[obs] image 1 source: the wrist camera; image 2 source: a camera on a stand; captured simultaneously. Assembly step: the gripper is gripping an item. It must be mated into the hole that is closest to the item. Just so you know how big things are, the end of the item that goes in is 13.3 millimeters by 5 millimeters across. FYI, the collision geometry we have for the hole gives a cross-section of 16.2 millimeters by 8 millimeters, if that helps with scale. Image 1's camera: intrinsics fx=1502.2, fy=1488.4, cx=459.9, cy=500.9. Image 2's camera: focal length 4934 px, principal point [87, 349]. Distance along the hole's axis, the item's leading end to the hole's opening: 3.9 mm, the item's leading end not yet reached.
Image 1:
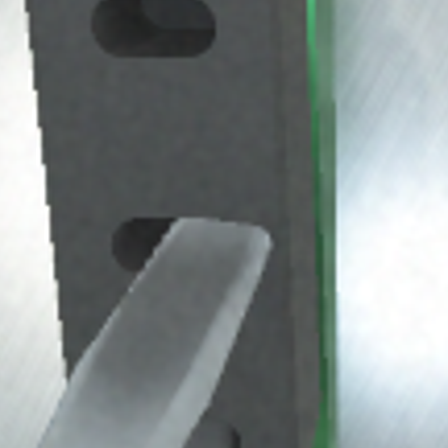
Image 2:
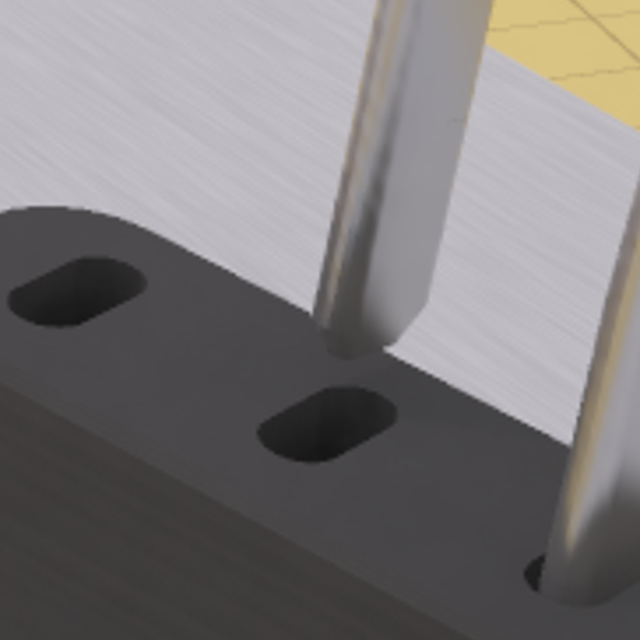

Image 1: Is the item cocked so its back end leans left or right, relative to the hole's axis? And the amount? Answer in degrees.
right, 0.5 degrees
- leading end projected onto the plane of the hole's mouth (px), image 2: [355, 380]
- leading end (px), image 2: [362, 344]
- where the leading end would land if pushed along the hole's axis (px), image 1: [228, 225]

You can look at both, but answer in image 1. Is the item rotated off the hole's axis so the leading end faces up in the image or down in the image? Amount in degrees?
up, 0.3 degrees
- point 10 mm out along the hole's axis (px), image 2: [347, 329]
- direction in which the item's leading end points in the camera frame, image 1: [-0.02, -0.40, 0.91]
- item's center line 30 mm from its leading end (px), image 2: [424, 54]
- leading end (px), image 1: [224, 232]
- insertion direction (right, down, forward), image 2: [-0.14, 0.85, 0.50]
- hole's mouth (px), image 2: [328, 423]

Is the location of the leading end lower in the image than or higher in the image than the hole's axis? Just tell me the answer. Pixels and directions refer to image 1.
higher
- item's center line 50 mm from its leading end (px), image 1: [163, 346]
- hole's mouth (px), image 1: [170, 246]

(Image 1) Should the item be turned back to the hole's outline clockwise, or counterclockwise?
counterclockwise

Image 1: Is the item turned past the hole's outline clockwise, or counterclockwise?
clockwise
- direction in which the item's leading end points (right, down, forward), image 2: [-0.15, 0.85, 0.50]

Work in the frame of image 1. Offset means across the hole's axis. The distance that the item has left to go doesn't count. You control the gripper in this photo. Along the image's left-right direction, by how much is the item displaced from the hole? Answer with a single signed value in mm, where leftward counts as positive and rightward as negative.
-8.2 mm

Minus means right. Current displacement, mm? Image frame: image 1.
-8.2 mm
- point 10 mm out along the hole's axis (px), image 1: [157, 265]
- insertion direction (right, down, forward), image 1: [-0.01, -0.40, 0.92]
